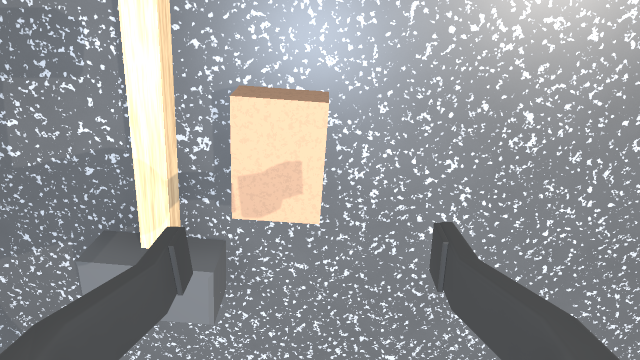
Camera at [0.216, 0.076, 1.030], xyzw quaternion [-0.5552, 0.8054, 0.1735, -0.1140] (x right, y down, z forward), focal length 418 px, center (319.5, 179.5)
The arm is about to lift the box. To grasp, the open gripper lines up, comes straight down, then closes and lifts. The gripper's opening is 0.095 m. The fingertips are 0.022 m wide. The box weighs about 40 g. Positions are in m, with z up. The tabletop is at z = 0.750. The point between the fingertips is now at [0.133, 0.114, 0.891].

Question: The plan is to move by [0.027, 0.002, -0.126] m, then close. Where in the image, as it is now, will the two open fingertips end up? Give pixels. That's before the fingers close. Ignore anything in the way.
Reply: [224, 109] and [371, 106]

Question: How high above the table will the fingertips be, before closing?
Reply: 0.015 m

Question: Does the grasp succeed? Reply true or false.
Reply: true
